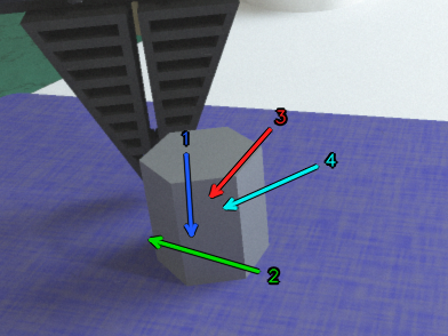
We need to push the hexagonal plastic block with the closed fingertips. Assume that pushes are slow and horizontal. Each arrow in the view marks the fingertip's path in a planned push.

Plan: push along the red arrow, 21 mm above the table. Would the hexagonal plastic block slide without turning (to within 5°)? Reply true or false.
true
